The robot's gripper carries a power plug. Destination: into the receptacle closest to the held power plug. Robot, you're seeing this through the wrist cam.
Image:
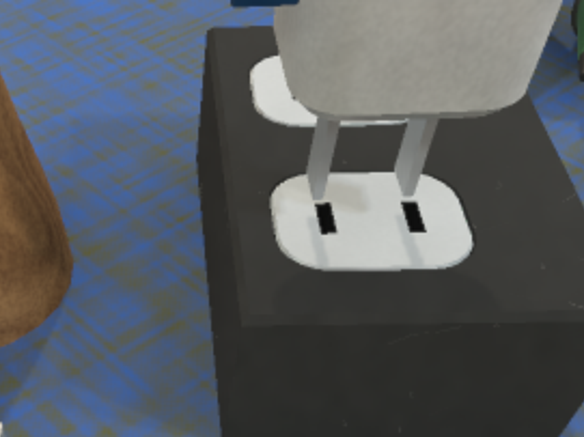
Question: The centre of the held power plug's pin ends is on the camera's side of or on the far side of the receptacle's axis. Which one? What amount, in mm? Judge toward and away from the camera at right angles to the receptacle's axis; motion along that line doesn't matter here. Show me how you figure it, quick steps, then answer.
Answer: Tip at (358, 186), receptacle at (369, 217)
Gap along the axis ≈ 3.8 mm
Pushed straight in, it lands at (352, 209)
Its miss has a component of 5.3 px away from the camera
Scale that way ≈ 4.25 px/mm
Offset = 5.3 / 4.25 = 1.2 mm
=> Far side, 1.2 mm
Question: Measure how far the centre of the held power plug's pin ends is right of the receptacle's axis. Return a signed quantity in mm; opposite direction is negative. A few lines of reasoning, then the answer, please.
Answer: Tip at (358, 186), receptacle at (369, 217)
Gap along the axis ≈ 3.8 mm
Pushed straight in, it lands at (352, 209)
Its miss has a component of 18.9 px left
Scale that way ≈ 6.96 px/mm
Offset = 18.9 / 6.96 = 2.7 mm
=> -2.7
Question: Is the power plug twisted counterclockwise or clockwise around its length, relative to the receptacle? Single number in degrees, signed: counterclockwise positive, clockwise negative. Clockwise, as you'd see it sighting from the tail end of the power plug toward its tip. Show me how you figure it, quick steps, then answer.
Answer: Across its tip, its midline runs from (308, 188) to (408, 184)
Matched to the receptacle, that would run from (308, 187) to (408, 185)
So it's rolled about 1° counterclockwise
=> 1
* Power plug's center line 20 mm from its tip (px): (395, 43)
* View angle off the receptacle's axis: 55 degrees
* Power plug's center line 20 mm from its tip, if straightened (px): (396, 43)
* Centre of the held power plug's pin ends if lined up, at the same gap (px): (376, 195)
